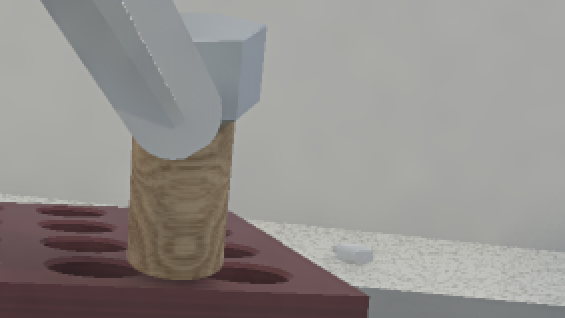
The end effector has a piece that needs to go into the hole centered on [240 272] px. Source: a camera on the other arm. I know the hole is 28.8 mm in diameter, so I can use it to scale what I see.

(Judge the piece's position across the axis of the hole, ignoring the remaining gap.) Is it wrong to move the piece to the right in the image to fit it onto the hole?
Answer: No
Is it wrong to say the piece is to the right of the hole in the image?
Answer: Yes
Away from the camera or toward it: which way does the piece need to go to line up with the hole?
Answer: away
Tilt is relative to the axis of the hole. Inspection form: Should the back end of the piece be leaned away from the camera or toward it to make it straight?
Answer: The back end should be leaned 15° away from the camera.
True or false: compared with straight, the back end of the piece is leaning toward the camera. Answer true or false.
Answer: true
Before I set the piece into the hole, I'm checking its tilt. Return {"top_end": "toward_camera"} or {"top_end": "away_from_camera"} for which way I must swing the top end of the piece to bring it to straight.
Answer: {"top_end": "away_from_camera"}
